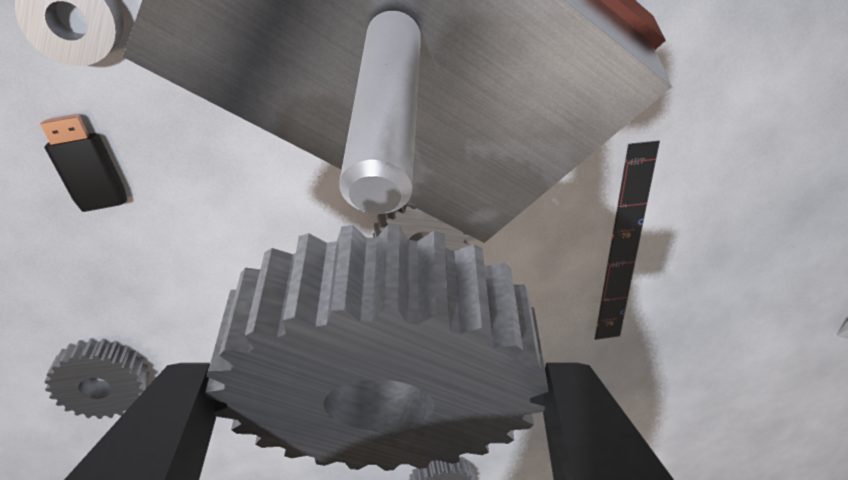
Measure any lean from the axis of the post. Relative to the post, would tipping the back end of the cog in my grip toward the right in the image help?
No

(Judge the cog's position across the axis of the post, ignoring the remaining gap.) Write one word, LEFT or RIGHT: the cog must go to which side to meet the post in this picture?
LEFT

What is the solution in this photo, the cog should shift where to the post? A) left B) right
A

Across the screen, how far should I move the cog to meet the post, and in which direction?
4 mm to the left

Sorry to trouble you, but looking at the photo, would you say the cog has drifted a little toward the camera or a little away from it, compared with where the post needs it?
toward

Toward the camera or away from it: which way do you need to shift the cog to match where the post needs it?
Away
